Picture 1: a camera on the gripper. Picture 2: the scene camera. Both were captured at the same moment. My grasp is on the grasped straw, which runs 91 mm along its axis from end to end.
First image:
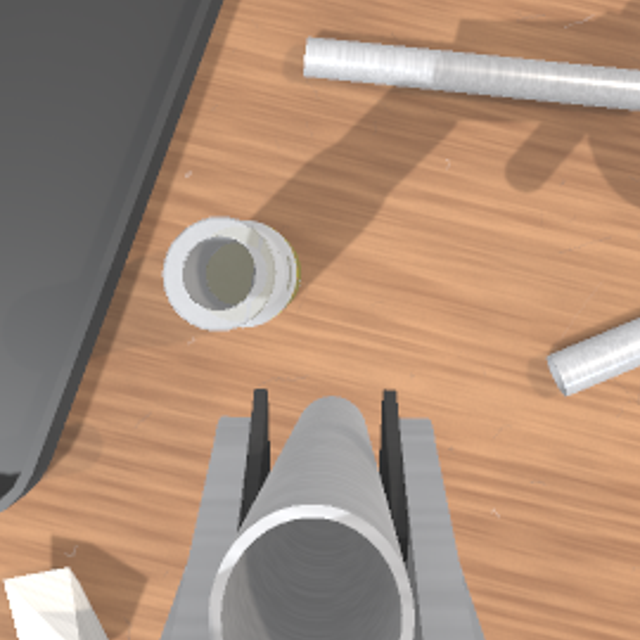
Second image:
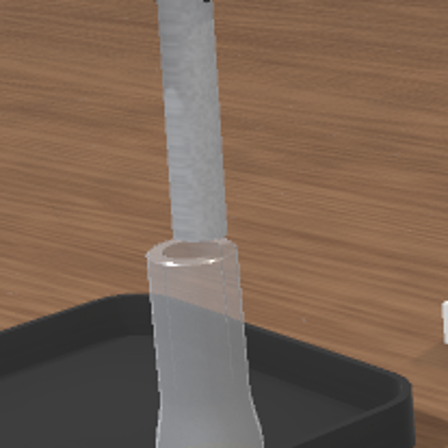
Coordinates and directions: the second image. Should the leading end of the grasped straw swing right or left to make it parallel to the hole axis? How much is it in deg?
right, 1.5°
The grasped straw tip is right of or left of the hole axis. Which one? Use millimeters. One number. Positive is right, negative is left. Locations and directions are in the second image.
2.0
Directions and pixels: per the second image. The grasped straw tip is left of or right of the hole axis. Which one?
right
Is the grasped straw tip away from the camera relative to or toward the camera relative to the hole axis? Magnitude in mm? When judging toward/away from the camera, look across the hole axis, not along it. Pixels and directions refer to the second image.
toward, 30.5 mm
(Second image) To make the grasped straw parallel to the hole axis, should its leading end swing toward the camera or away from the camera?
away
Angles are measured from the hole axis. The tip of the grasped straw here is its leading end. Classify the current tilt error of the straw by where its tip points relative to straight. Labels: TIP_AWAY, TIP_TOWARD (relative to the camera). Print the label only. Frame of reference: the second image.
TIP_TOWARD
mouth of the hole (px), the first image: [218, 273]
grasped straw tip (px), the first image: [331, 432]
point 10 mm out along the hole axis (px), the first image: [211, 273]
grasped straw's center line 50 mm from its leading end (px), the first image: [325, 486]
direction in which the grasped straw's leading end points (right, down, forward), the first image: [0.01, 0.24, 0.97]
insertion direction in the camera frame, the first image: [-0.01, 0.17, 0.98]
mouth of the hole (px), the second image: [191, 249]
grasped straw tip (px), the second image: [200, 235]
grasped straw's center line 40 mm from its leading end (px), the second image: [186, 32]
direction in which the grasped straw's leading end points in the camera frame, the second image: [0.06, 0.99, 0.10]
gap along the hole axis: 12.2 mm
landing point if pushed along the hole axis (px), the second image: [205, 295]
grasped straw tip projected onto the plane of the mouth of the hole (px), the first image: [331, 419]
